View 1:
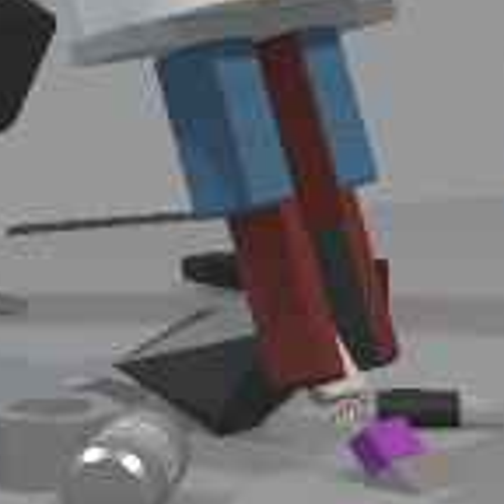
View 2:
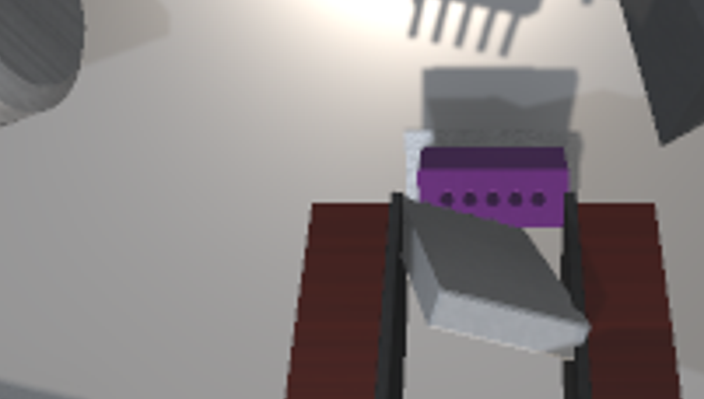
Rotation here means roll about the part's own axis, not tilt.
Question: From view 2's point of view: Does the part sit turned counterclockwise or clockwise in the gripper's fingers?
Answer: clockwise
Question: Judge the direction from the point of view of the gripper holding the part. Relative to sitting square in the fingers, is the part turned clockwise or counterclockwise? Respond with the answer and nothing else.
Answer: clockwise
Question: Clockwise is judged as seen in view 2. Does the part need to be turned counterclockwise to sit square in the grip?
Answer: yes
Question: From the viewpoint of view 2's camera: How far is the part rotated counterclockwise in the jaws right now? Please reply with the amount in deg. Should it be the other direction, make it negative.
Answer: -18
